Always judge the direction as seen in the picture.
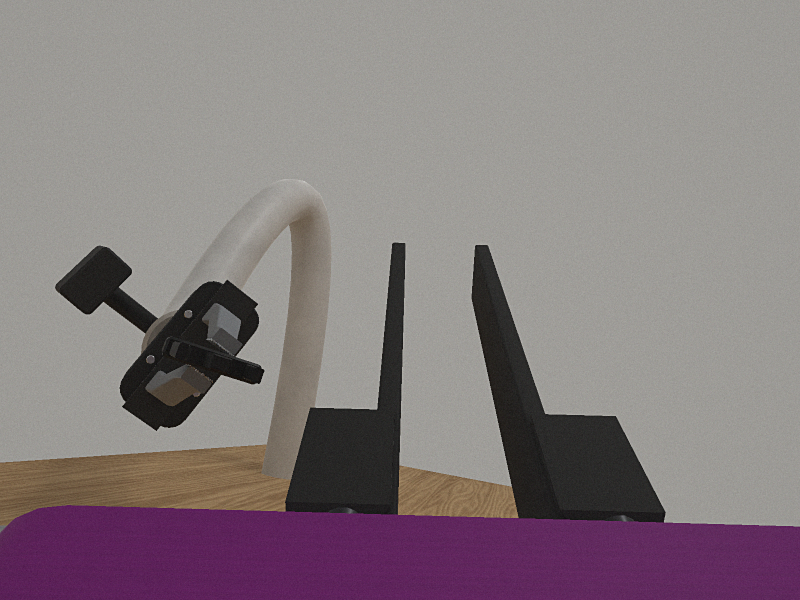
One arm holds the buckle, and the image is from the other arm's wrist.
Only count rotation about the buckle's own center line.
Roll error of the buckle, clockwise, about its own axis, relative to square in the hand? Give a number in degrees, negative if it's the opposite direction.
-19

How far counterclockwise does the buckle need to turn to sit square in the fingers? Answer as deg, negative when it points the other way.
-19
